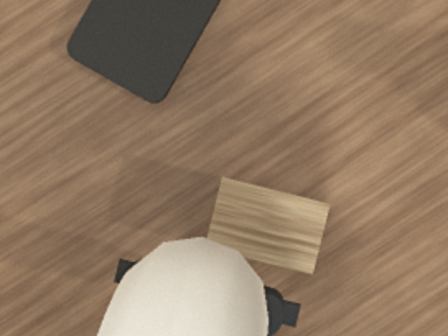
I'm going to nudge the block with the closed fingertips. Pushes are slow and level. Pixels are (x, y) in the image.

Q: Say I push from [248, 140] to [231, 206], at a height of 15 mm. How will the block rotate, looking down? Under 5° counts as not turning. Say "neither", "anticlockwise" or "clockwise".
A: anticlockwise

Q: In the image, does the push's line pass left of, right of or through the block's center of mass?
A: Left of it

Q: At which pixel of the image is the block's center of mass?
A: [267, 225]

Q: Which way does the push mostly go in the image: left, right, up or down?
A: down
